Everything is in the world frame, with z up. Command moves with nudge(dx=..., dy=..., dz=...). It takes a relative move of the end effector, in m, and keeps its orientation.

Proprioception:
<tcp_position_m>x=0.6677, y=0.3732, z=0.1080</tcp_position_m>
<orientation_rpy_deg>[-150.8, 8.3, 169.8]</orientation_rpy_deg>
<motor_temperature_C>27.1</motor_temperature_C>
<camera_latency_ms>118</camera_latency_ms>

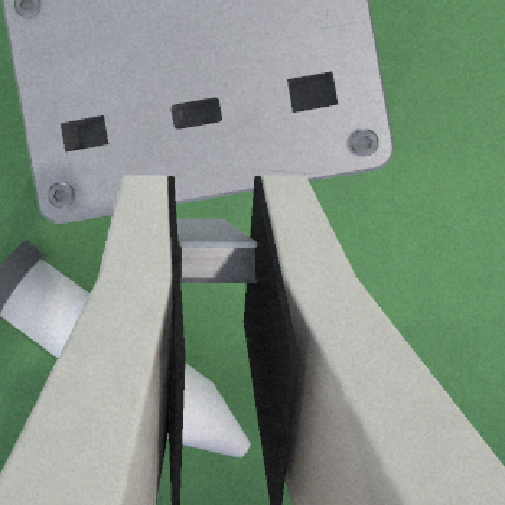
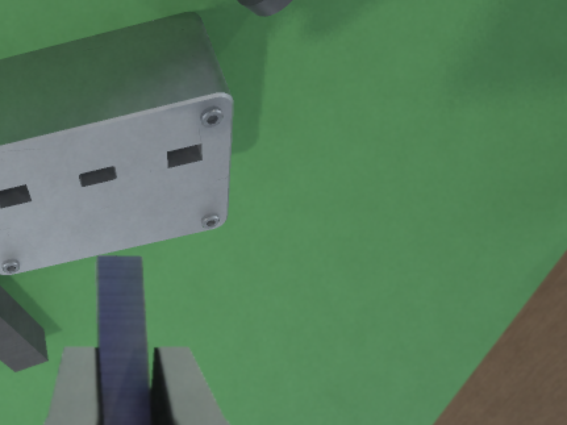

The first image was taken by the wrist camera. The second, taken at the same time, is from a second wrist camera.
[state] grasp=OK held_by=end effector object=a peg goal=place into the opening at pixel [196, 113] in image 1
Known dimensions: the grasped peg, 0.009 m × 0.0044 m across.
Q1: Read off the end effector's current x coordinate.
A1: 0.6677 m
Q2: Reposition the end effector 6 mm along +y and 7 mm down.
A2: nudge(dx=0.0000, dy=0.0060, dz=-0.0070)
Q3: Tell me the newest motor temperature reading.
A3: 27.1 C
